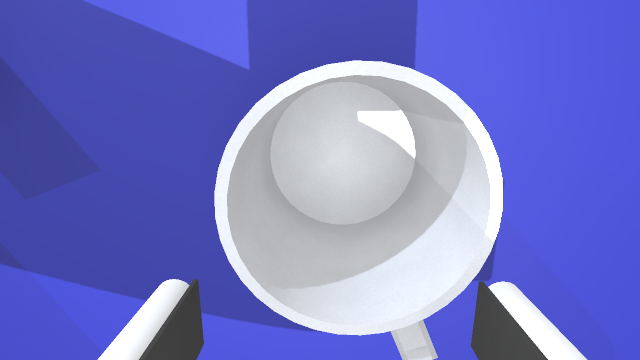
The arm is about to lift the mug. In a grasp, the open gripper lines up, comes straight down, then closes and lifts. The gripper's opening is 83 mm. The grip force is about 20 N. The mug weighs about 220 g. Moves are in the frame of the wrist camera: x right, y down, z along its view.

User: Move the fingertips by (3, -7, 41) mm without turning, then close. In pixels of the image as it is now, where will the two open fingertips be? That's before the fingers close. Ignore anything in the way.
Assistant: (241, 259) and (438, 260)

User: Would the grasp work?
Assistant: Yes.

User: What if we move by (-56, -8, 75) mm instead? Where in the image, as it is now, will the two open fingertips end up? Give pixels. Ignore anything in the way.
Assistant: (142, 241) and (302, 242)

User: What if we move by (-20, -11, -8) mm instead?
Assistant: (121, 282) and (415, 284)

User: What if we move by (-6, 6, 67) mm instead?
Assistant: (234, 274) and (402, 275)

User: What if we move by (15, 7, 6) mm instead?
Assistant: (255, 327) and (513, 329)

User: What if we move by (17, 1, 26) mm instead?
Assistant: (269, 287) and (489, 289)

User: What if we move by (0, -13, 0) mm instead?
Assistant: (201, 270) and (474, 272)

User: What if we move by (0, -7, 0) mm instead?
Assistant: (201, 290) and (474, 292)
